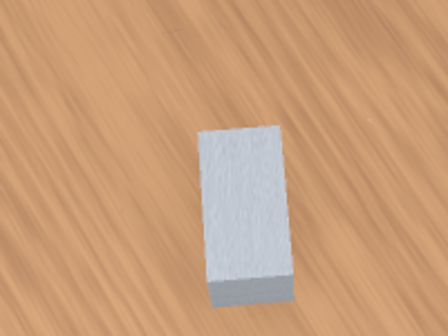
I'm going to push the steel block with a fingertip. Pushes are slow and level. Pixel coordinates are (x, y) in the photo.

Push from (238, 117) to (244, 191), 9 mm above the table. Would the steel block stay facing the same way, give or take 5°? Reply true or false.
true
